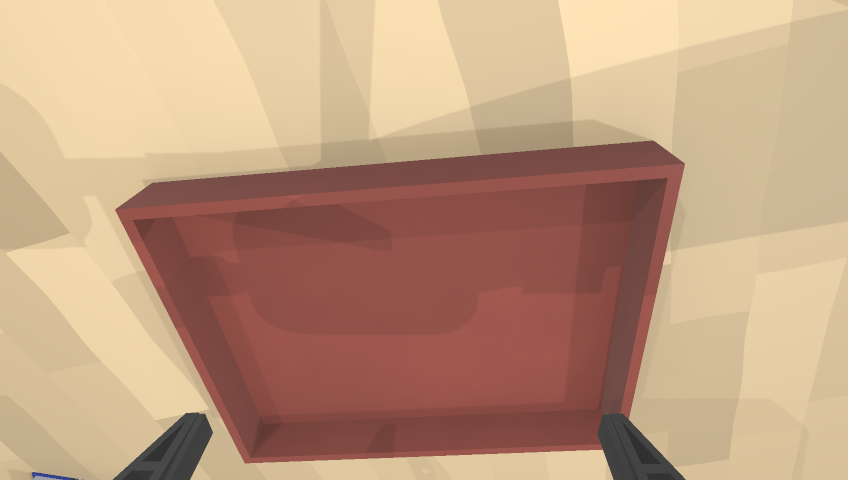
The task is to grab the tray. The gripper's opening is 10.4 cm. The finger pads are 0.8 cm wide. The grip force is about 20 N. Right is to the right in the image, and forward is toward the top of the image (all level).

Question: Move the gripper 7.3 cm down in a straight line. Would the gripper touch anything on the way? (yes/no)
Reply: yes
